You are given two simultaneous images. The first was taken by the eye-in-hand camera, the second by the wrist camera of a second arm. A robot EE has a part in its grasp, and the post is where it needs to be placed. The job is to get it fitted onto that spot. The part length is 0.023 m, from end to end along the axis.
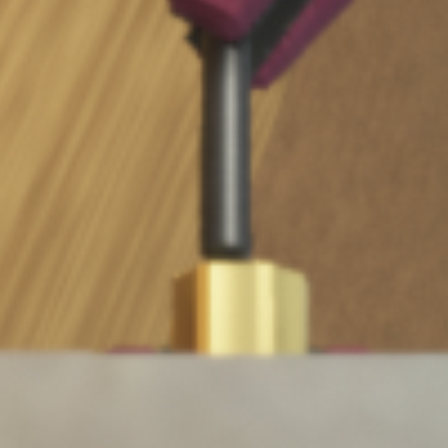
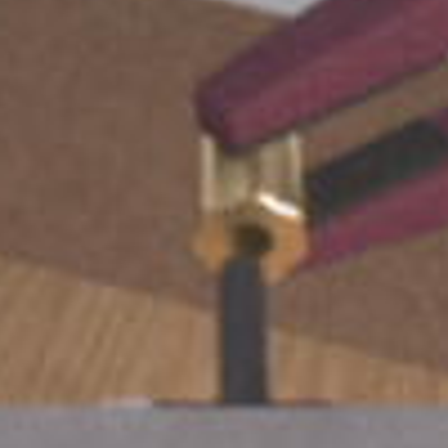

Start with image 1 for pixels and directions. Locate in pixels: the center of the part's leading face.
(239, 280)
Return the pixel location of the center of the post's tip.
(225, 265)
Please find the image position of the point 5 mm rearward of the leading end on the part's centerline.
(239, 321)
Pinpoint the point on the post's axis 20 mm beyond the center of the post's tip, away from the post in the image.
(225, 427)
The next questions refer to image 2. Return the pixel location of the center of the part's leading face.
(250, 242)
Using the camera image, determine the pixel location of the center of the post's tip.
(241, 265)
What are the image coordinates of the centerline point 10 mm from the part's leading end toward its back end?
(249, 197)
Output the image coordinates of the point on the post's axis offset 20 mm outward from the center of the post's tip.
(239, 177)
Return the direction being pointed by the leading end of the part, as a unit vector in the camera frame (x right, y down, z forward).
[0.00, 0.72, -0.70]
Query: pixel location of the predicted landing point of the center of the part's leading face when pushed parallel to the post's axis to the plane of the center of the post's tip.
(250, 254)
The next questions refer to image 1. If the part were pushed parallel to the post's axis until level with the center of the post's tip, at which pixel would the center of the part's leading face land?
(239, 261)
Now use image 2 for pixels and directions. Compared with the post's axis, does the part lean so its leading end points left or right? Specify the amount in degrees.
0°
